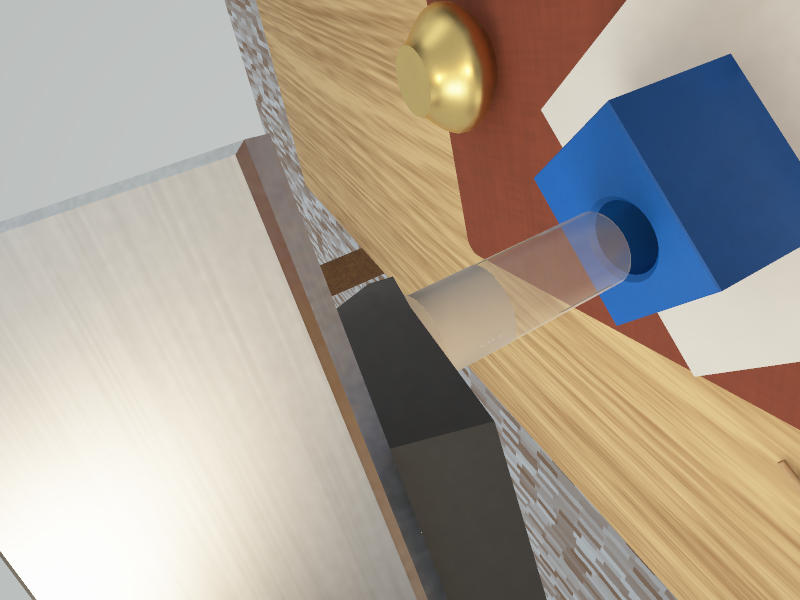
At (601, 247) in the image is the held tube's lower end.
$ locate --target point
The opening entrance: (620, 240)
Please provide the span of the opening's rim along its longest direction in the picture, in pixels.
80

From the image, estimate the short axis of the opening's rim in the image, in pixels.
55

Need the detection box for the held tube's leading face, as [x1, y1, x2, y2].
[575, 214, 630, 280]

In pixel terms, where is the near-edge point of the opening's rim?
(647, 227)

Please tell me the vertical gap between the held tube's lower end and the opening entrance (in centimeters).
0.96

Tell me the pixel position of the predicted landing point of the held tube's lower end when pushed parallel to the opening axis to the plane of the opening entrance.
(623, 236)

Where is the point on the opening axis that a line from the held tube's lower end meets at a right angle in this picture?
(598, 251)

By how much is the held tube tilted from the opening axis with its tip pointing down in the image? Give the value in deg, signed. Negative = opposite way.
-0.8

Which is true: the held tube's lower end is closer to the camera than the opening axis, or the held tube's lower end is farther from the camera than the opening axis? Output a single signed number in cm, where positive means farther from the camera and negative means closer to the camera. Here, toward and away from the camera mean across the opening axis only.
-0.21

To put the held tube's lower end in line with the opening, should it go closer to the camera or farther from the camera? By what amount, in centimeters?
0.21 cm farther

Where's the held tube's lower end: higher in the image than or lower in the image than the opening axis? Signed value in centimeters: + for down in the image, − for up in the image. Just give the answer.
-0.05

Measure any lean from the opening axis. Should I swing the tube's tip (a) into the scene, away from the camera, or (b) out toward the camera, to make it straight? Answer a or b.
b

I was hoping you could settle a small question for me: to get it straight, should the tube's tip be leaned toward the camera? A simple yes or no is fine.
Yes
